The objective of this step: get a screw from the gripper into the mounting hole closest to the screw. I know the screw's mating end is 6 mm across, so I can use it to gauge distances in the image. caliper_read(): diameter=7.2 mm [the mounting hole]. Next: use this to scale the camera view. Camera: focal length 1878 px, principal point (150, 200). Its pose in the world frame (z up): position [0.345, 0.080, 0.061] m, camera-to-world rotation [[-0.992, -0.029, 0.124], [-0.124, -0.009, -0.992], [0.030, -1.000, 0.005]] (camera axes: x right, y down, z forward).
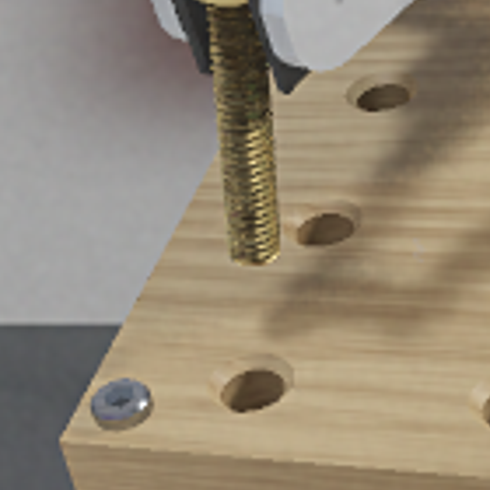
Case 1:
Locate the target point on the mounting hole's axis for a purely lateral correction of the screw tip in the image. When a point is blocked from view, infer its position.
(231, 305)
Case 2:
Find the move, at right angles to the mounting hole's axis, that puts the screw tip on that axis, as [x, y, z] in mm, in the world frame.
[1.8, 7.1, -5.5]
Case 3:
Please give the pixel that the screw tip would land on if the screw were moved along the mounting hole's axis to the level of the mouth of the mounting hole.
(272, 327)
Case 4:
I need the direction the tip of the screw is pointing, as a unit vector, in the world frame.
[-0.05, -0.56, -0.83]
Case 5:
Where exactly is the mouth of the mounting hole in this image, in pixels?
(250, 382)
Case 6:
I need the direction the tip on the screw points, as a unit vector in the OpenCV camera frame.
[0.09, 0.83, 0.55]
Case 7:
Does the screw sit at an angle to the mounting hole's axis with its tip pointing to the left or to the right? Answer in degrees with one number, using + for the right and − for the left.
-7
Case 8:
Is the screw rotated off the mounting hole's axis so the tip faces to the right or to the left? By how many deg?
Left, 7°
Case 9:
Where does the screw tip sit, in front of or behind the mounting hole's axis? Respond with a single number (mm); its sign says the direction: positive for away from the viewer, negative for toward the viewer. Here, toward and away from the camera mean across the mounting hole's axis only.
8.4
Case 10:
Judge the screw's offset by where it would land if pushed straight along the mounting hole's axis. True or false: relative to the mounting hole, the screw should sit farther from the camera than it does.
False
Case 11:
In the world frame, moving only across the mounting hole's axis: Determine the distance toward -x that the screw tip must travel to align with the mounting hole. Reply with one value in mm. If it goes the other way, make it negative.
-1.8
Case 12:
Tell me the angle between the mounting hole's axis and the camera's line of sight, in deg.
51°
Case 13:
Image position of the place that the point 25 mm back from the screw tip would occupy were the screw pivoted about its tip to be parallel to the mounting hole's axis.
(208, 57)
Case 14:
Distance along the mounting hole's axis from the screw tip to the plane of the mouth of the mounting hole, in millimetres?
10.7 mm
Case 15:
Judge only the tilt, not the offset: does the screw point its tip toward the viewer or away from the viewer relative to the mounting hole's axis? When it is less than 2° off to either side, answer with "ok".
ok
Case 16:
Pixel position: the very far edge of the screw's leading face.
(250, 237)
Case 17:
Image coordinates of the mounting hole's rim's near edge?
(255, 402)
